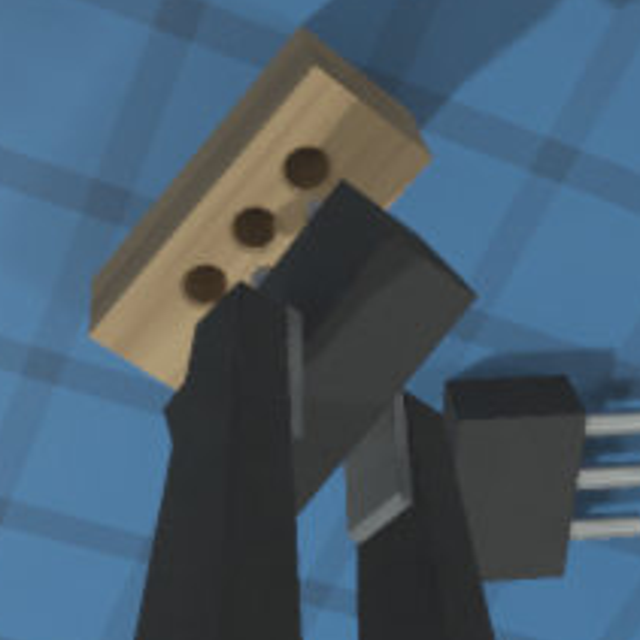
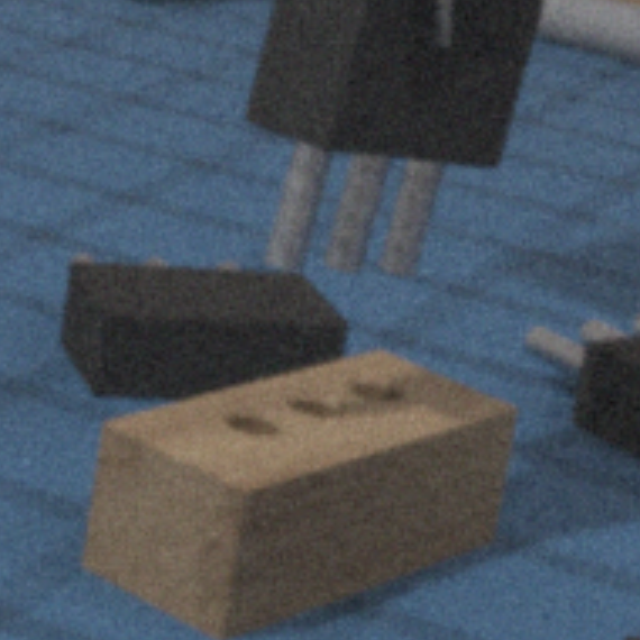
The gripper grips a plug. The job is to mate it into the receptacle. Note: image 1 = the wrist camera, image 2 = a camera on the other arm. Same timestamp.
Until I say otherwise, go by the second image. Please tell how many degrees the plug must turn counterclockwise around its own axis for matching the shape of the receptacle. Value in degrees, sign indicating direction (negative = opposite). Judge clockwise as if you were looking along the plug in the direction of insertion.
0

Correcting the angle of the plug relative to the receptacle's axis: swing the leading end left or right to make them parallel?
right

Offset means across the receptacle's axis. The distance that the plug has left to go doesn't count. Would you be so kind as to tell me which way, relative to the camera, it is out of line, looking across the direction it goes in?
Away from the camera

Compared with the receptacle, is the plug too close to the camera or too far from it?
Too far

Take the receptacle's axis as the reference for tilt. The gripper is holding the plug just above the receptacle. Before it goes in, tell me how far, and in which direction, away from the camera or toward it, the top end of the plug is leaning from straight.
8 degrees, away from the camera
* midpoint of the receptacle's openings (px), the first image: x=255, y=229
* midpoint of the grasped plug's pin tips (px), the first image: x=266, y=281
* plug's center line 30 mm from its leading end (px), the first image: x=314, y=365
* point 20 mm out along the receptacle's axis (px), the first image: x=267, y=293
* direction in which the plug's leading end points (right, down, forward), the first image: [-0.21, -0.39, 0.90]
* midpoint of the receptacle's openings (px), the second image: x=317, y=405
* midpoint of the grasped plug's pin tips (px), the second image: x=341, y=268
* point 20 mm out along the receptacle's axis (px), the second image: x=343, y=255
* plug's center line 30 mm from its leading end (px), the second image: x=404, y=34
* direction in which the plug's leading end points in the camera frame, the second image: [-0.25, 0.96, 0.13]
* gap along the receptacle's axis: 18.0 mm
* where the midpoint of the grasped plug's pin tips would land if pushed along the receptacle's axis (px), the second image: x=318, y=403
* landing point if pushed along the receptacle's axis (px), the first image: x=256, y=224

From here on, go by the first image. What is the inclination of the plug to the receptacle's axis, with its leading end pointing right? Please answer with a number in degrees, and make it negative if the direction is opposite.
-7

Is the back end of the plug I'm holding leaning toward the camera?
Yes.

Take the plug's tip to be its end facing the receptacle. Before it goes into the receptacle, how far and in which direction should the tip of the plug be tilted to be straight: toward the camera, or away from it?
7° toward the camera
